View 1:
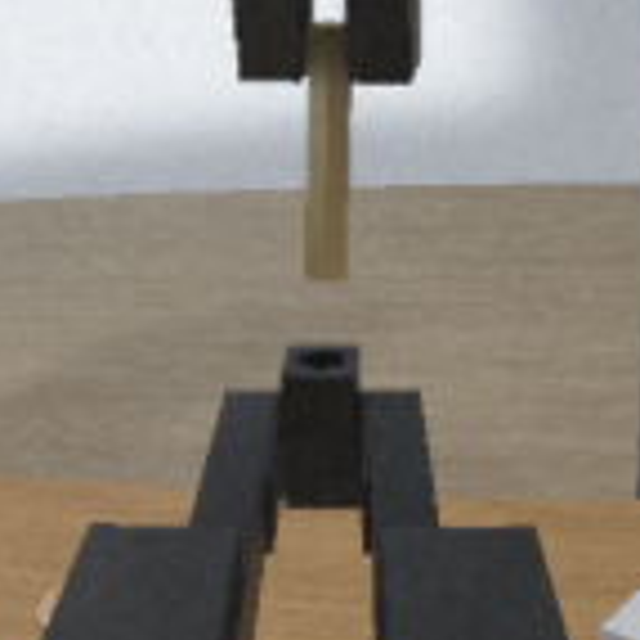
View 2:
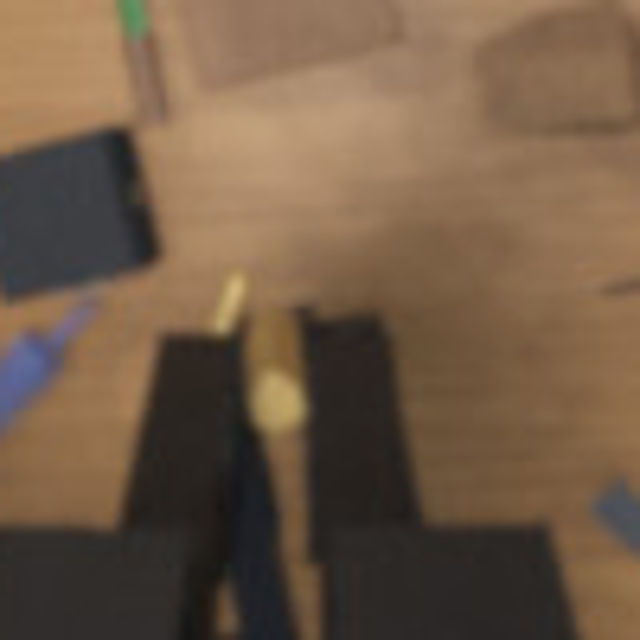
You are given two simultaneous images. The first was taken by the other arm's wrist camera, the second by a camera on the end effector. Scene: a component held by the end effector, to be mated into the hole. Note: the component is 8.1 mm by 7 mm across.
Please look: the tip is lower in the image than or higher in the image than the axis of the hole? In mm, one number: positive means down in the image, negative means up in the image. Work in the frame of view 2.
-9
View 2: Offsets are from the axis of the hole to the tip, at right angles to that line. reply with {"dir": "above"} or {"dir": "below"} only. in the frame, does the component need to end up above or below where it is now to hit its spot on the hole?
{"dir": "below"}
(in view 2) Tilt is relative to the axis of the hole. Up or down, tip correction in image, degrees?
Down 2°
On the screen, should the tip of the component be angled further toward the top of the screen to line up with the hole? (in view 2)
No
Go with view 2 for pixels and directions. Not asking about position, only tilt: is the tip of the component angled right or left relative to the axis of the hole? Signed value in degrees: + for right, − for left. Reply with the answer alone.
-2
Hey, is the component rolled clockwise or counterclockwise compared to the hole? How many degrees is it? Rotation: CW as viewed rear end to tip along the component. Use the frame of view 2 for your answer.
Hard to tell from this view: probably between 31 degrees clockwise and 2 degrees clockwise. A closer look or another angle would help.
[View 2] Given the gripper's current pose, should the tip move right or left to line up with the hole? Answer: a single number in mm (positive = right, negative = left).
1
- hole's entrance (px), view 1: (321,359)
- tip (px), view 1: (326,275)
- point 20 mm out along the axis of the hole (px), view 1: (320,241)
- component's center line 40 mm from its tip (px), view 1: (331,37)
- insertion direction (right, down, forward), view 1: [0.00, 0.95, 0.32]
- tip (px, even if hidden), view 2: (274,332)
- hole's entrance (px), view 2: (283,376)
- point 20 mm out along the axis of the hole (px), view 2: (280,403)
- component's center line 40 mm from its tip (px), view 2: (276,399)
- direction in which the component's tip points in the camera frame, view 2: [-0.04, -0.14, 0.99]
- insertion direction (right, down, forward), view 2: [-0.01, -0.10, 1.00]
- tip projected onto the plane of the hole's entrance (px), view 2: (276,320)
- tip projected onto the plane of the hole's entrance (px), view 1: (327,340)
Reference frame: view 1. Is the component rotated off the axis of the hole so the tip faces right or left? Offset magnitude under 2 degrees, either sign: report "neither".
neither
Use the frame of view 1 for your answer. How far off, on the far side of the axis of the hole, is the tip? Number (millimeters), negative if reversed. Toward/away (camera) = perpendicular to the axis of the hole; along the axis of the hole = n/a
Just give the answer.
9
